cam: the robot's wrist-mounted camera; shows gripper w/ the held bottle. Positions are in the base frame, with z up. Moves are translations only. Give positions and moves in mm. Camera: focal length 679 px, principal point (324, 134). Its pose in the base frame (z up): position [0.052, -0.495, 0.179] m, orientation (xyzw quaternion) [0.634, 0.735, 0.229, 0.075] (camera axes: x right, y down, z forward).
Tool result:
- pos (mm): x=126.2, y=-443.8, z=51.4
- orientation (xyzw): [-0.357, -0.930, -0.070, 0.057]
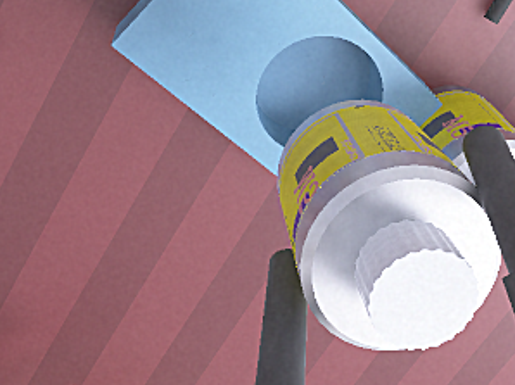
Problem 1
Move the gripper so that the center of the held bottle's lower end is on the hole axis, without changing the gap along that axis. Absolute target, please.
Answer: x=126.1, y=-443.8, z=51.4

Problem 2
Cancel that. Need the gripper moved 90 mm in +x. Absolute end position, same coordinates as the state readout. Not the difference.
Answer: x=216.2, y=-443.8, z=51.4
